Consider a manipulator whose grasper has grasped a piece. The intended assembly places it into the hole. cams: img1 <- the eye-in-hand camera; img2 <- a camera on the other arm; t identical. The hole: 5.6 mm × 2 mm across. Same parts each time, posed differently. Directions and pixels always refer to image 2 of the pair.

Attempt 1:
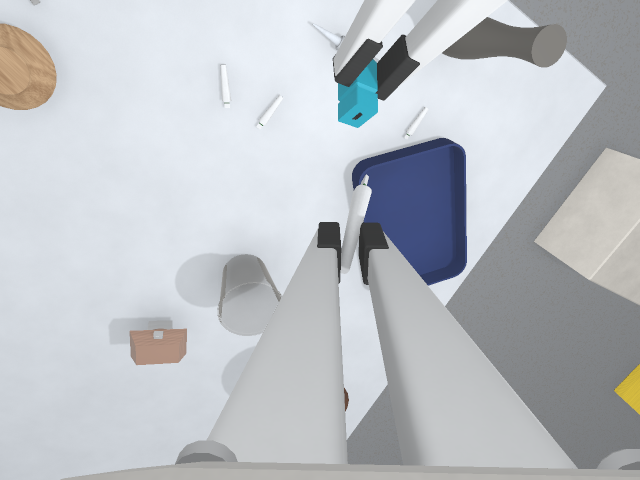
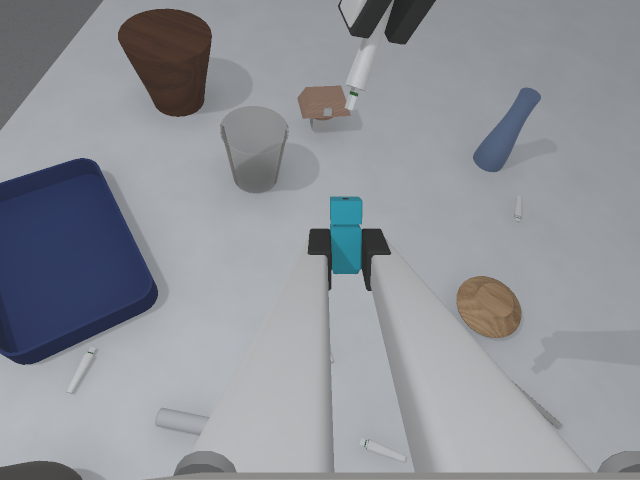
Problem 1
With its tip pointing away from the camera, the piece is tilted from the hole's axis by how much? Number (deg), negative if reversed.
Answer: 6
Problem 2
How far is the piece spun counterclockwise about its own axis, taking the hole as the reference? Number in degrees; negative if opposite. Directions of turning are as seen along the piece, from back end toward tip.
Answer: 16
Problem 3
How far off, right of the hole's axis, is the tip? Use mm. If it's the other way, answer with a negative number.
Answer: 0.4
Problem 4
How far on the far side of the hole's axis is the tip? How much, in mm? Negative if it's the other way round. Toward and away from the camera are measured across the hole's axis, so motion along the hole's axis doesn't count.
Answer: -4.6
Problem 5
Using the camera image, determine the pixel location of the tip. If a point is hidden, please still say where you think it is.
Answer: (348, 109)
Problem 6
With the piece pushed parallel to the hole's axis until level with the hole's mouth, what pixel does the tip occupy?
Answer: (347, 200)
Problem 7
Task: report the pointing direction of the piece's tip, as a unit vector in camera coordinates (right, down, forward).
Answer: [-0.33, 0.90, 0.30]

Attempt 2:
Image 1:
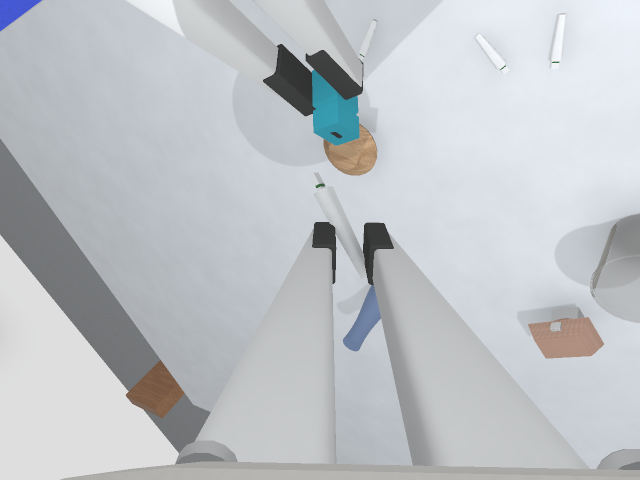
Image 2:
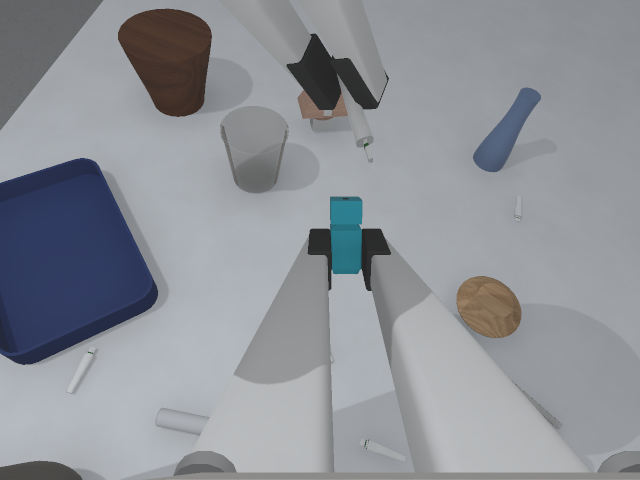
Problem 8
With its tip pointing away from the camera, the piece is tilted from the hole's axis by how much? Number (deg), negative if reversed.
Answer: -19
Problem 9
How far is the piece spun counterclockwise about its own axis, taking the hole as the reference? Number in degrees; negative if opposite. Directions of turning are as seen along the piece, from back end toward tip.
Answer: -4
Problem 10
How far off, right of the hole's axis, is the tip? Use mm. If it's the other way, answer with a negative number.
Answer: 7.8
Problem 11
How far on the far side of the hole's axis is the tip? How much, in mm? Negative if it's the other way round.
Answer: -2.0
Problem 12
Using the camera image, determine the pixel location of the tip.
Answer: (370, 160)
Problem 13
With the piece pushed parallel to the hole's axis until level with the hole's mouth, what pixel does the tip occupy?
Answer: (370, 199)
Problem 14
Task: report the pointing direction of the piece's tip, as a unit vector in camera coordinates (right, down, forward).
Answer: [0.28, 0.95, -0.16]

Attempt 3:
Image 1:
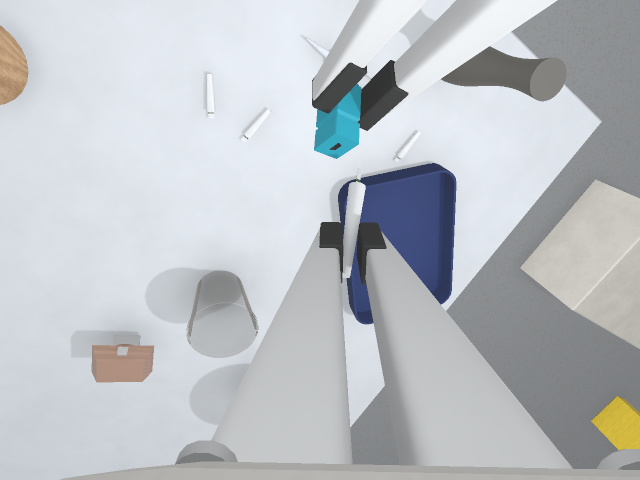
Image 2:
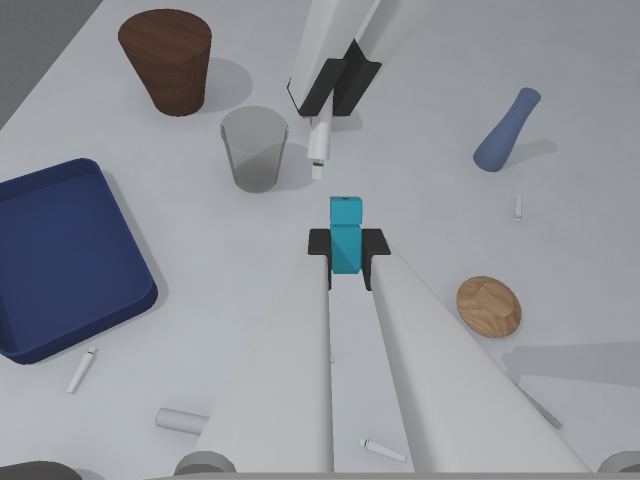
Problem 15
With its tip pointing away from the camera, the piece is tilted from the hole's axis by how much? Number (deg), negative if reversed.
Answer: 0
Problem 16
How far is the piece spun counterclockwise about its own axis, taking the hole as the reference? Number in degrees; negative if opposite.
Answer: 33
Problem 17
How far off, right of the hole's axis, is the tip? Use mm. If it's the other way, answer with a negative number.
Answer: -9.6
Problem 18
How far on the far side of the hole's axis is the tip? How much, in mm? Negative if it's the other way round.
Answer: -0.9
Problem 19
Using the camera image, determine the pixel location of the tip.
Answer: (316, 179)
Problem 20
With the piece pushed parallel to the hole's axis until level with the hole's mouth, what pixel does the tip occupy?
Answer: (316, 198)
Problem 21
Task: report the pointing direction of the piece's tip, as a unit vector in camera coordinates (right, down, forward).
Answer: [-0.10, 0.98, 0.20]
